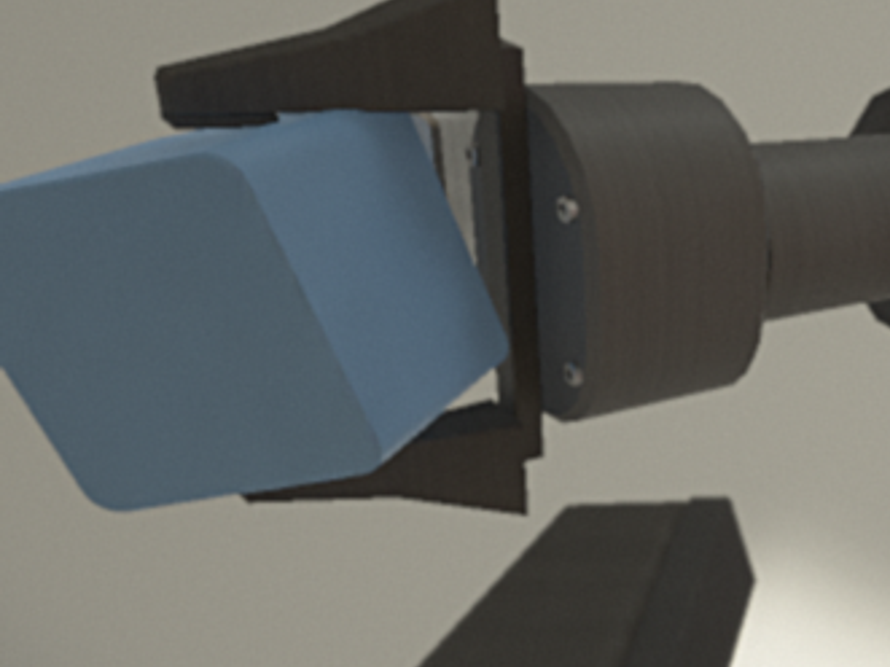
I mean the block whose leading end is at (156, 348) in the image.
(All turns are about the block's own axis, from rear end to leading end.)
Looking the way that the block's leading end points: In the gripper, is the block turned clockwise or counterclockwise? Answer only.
Clockwise
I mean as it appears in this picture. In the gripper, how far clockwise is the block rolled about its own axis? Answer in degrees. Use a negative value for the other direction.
-19
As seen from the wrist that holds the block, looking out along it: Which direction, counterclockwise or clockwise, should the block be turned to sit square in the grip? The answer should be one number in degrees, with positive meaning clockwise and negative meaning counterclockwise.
-19
